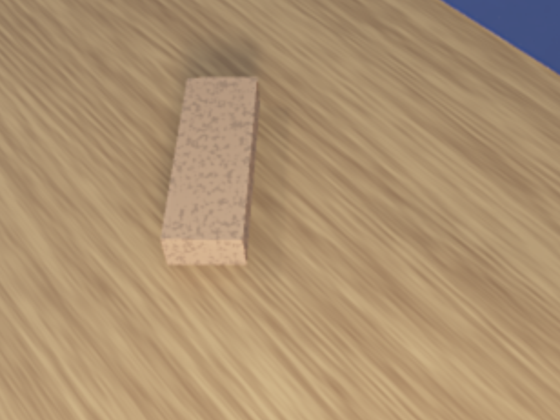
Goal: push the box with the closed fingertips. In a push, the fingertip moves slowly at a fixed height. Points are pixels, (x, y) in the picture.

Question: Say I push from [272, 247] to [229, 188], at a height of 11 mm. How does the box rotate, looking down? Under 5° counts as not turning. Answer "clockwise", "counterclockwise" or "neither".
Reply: clockwise
